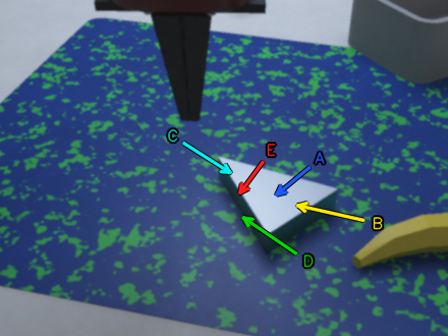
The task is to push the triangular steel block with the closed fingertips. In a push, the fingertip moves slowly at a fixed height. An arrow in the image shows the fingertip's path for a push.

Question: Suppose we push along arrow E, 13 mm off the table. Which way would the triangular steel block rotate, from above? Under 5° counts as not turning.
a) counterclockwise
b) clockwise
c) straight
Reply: a
